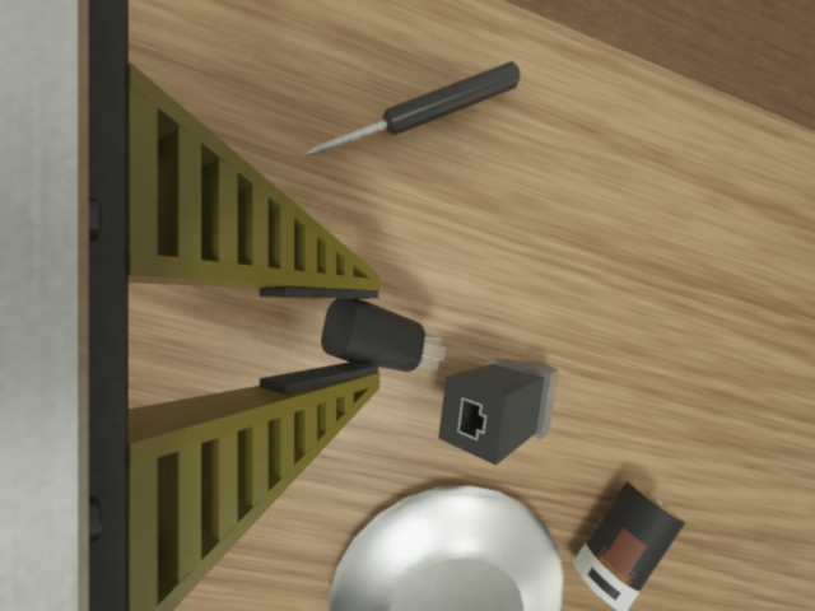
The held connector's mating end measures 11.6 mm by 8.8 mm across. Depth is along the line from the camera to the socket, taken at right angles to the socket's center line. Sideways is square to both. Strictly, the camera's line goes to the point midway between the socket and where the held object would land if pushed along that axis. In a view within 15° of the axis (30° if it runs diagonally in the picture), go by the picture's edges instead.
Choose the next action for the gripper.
Tilt the held connector's rear end 12° toward the bottom of the picture and 8° to the far side, pivoting on its tip. Turn it 8° clockwise, as seen from its rear end. Shift the held connector 26.2 mm toward the bottom of the picture and 1.6 mm to the near side. Then push it straight in.
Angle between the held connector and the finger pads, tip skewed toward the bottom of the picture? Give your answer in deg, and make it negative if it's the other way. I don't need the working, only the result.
15
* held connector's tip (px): (432, 353)
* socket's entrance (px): (469, 418)
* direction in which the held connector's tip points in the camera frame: [0.58, 0.26, 0.77]
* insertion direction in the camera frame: [0.64, 0.01, 0.77]
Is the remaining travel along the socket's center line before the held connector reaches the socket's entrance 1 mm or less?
no
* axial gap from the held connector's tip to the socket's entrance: 7.0 mm
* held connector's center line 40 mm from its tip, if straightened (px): (349, 367)
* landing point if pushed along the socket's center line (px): (443, 351)
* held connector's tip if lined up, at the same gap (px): (459, 423)
